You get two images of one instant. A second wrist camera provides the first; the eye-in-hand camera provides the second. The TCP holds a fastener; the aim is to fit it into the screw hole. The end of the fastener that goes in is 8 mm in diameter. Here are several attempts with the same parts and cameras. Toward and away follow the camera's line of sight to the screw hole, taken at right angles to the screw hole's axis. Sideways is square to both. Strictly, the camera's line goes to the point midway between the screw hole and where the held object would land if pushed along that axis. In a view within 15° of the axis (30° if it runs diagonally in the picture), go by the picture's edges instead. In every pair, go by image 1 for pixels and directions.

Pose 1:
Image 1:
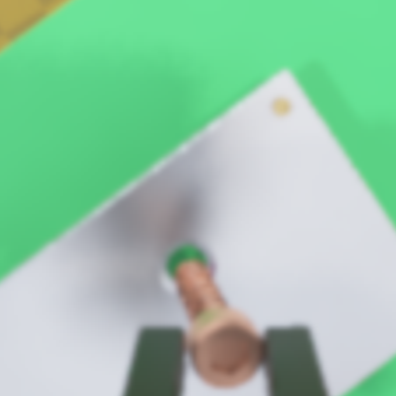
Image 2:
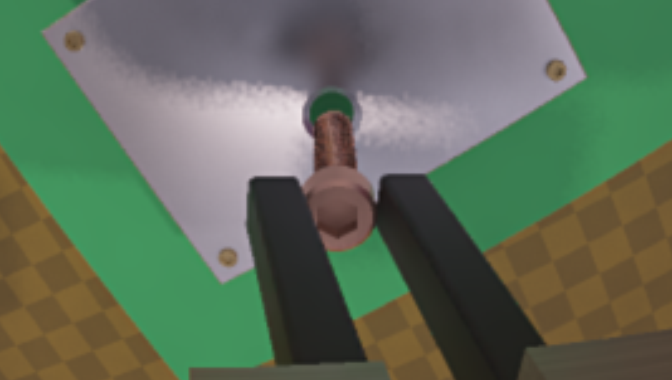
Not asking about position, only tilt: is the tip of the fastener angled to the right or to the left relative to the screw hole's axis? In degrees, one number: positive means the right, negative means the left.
0

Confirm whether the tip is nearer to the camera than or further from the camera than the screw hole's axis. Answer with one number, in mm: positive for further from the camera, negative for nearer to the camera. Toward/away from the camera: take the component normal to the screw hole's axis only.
-0.2

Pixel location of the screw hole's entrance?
(188, 268)

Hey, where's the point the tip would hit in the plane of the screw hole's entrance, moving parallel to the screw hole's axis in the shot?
(187, 267)

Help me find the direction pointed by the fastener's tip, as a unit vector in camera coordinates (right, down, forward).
[-0.19, -0.20, 0.96]

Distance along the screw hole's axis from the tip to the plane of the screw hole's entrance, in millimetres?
7.5 mm

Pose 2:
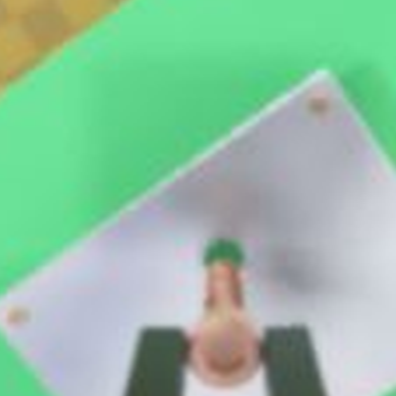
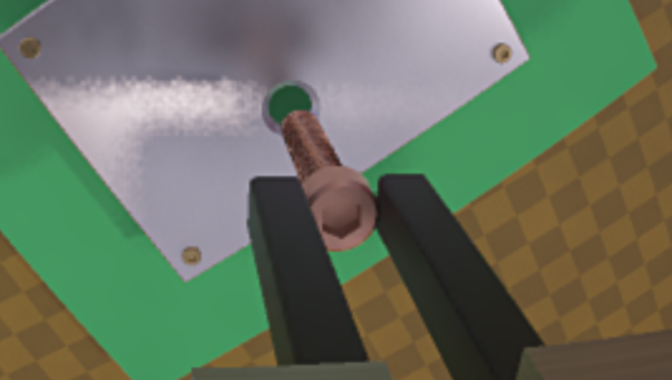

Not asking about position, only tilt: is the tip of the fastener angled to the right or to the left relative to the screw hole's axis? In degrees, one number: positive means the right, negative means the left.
0

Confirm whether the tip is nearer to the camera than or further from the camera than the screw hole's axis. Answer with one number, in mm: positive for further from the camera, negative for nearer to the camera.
0.0

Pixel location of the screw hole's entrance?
(224, 261)

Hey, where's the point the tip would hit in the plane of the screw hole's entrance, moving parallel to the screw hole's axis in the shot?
(224, 261)

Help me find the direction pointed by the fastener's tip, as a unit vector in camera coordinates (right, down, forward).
[-0.01, -0.20, 0.98]

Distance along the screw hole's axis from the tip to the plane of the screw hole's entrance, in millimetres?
11.6 mm

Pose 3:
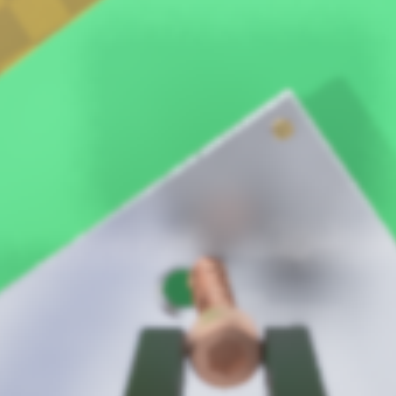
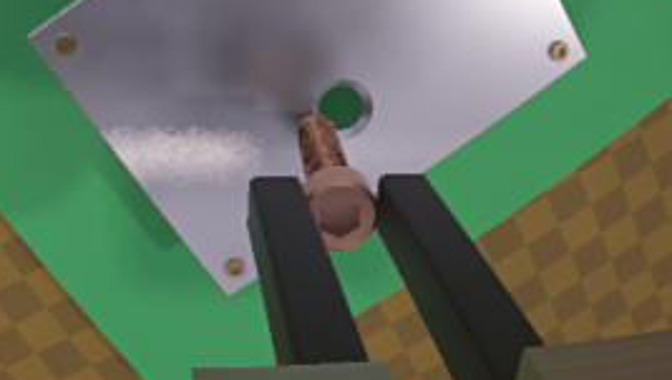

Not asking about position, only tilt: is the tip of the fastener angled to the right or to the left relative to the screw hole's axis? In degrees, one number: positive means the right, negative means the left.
-5

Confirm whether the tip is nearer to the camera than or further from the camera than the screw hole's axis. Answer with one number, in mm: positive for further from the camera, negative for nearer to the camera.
-4.8

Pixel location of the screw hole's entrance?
(183, 292)

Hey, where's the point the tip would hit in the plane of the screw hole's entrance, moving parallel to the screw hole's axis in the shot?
(208, 272)

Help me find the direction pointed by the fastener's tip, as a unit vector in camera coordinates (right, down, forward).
[-0.10, -0.23, 0.97]

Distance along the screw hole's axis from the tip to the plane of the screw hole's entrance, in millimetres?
1.0 mm

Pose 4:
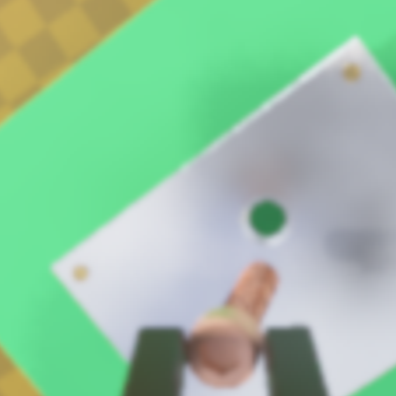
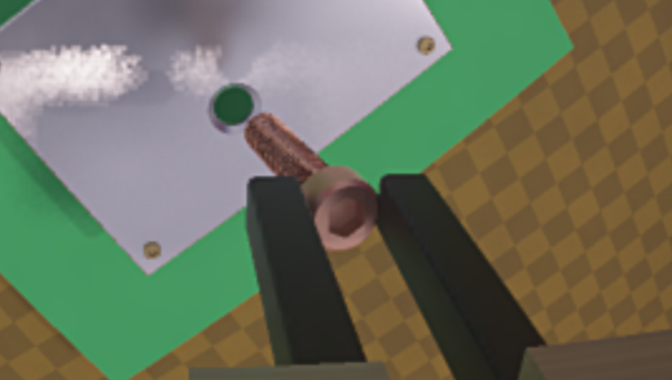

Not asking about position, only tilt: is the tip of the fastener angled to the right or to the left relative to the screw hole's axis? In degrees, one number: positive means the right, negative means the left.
6

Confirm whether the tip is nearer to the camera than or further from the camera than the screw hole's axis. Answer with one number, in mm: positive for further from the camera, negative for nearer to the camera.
5.0

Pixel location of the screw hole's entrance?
(267, 220)

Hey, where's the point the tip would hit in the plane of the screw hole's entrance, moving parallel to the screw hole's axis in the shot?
(267, 241)

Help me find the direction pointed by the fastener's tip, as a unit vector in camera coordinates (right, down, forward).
[0.20, -0.20, 0.96]

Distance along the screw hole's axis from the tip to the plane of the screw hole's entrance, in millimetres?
27.9 mm
